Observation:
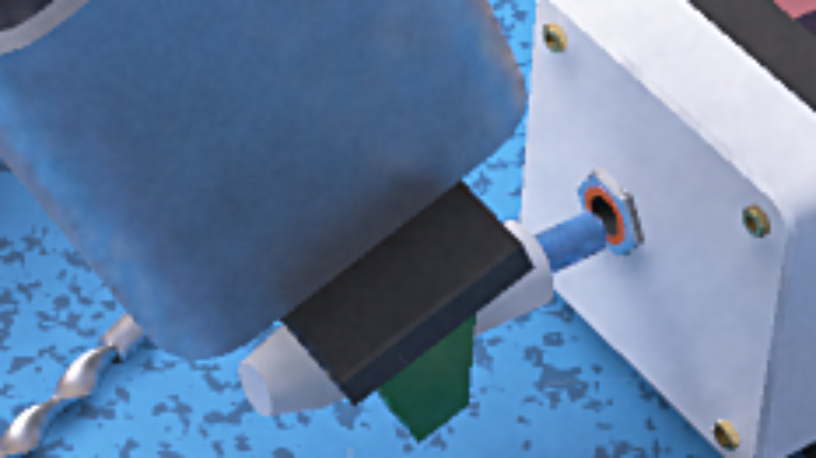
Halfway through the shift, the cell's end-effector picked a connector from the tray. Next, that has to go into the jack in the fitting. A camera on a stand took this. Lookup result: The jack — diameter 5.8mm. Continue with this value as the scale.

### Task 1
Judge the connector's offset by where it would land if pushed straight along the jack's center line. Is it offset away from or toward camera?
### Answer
Toward

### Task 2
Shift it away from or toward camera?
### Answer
Away
